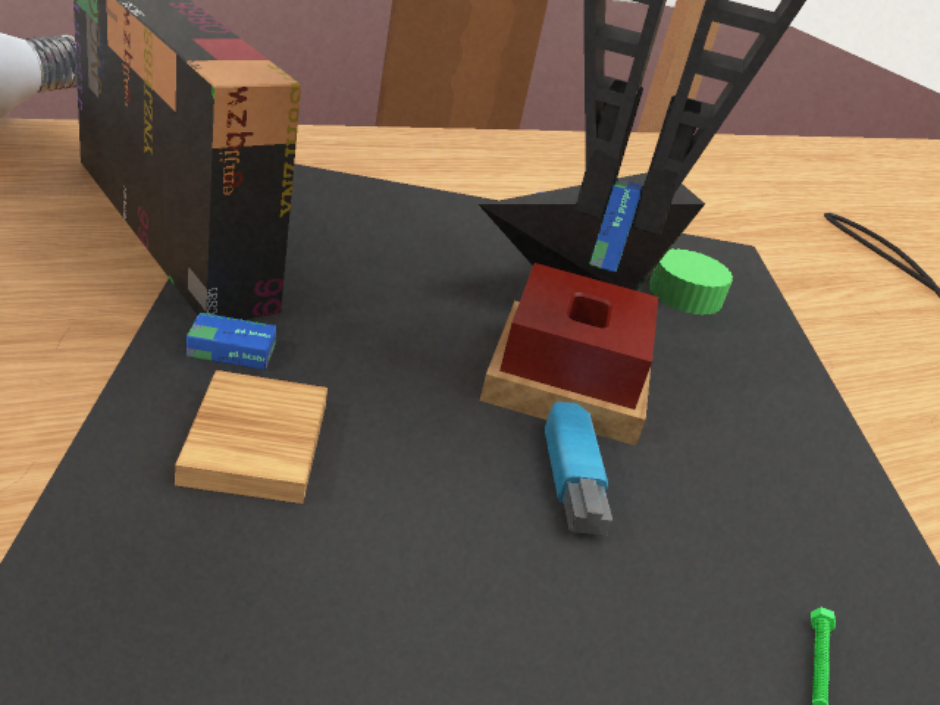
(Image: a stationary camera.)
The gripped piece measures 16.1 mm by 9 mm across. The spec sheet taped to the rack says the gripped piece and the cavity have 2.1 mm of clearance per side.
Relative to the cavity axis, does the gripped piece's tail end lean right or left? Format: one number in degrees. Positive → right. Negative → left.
0.4
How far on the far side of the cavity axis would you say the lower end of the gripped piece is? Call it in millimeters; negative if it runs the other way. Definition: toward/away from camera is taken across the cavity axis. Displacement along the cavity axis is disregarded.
-13.1
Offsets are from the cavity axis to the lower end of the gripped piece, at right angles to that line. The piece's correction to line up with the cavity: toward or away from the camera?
Away
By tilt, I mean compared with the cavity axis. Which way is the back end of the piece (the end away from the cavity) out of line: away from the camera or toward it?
Away from the camera
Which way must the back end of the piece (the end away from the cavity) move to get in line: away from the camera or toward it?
Toward it
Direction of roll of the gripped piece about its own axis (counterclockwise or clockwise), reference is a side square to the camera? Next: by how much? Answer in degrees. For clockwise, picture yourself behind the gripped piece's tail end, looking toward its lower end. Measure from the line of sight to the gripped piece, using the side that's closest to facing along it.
clockwise, 1.0 degrees
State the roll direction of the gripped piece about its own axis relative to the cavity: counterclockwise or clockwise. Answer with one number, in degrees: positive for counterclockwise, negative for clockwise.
-3.0
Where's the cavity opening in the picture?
[590, 309]
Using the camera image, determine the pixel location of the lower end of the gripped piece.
[604, 263]
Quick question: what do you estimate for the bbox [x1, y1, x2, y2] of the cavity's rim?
[568, 292, 610, 328]
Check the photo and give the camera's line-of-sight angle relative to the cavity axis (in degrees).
62.1 degrees
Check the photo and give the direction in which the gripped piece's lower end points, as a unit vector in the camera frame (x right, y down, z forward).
[-0.24, 0.90, 0.35]
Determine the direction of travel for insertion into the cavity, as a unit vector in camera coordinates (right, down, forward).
[-0.19, 0.82, 0.54]
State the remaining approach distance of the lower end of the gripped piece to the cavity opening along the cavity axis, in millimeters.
24.8 mm
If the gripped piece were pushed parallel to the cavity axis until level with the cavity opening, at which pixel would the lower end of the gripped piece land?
[585, 326]
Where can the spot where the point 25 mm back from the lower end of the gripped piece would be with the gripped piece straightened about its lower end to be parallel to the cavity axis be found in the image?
[625, 194]
